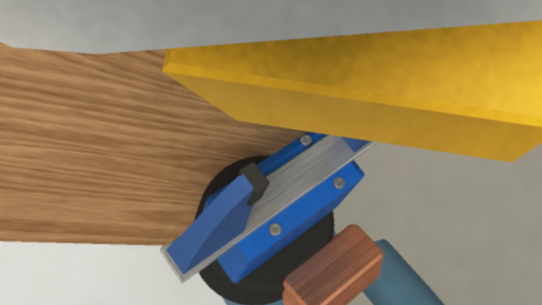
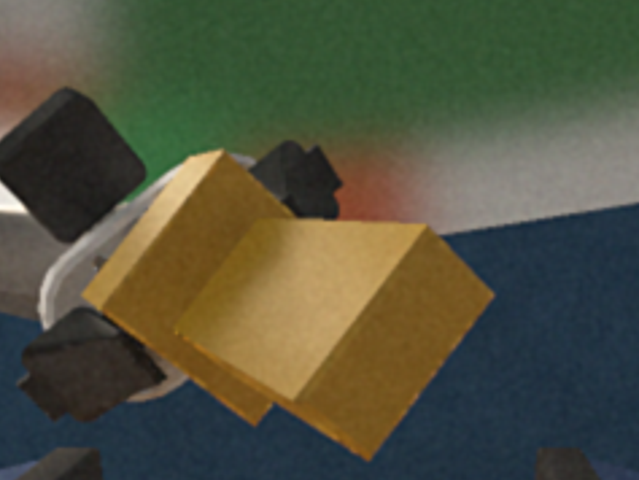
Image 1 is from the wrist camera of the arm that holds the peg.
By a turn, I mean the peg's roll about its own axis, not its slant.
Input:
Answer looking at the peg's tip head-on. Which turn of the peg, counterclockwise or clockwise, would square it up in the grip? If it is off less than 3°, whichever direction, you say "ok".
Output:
Clockwise

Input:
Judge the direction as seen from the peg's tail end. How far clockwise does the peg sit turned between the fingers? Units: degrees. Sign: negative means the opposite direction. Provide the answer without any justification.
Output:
12

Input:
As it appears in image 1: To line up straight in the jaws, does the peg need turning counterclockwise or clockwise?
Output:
Counterclockwise

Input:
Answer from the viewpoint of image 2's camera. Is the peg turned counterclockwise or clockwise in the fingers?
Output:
Counterclockwise
